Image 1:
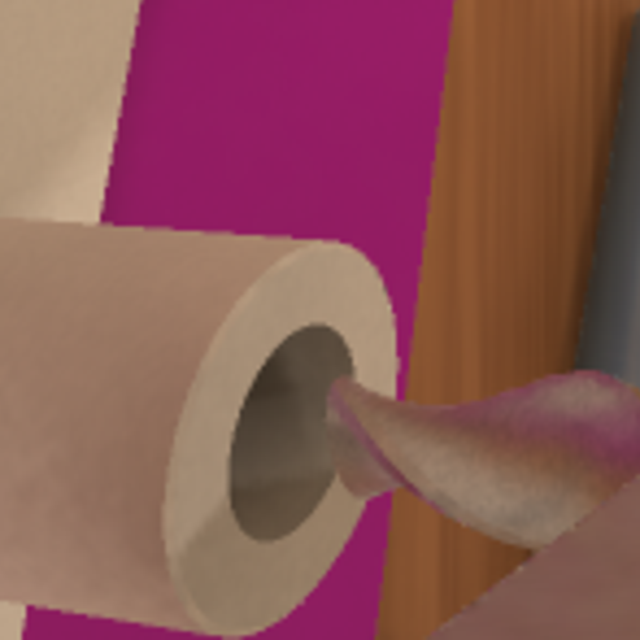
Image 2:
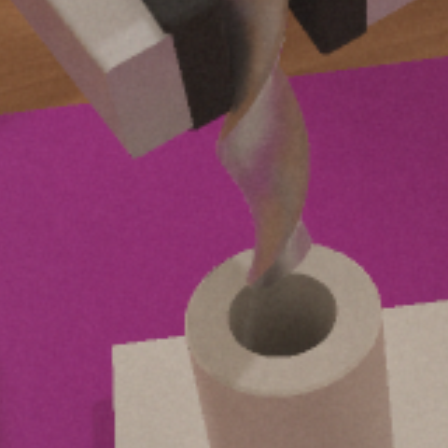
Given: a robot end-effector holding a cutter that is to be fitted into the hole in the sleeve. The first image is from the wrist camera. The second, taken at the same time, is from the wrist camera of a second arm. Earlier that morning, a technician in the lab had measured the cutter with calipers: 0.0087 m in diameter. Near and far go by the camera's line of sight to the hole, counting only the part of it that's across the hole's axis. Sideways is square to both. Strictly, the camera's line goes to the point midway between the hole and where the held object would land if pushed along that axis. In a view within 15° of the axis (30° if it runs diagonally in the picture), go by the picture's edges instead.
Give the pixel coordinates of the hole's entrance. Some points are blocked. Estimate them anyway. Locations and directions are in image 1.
(294, 430)

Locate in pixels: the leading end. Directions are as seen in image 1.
(353, 437)

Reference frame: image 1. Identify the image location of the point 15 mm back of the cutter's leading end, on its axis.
(569, 458)

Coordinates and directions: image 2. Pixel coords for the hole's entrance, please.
(282, 314)

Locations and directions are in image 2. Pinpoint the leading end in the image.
(279, 260)

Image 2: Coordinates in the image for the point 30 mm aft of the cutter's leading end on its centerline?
(247, 46)

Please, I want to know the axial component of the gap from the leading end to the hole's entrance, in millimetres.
6 mm

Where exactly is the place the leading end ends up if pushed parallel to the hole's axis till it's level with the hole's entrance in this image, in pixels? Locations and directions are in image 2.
(285, 299)

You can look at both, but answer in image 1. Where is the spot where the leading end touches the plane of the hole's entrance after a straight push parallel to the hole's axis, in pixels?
(274, 428)

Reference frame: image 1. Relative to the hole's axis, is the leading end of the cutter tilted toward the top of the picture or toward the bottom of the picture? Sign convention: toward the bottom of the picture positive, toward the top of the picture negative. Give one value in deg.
1

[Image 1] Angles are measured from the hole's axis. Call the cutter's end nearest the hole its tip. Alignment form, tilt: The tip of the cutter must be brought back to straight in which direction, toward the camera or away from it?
The tip must be brought back 2° away from the camera.

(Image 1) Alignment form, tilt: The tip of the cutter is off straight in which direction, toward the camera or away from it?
The tip is off straight by 2° toward the camera.

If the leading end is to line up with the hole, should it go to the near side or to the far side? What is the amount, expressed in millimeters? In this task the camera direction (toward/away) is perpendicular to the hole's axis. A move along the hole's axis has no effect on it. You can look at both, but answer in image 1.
far side, 2 mm

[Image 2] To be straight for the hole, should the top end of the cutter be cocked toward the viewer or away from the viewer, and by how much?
Away from the viewer, 2°

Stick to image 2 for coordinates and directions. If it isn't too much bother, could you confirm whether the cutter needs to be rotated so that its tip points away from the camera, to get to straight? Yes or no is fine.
No
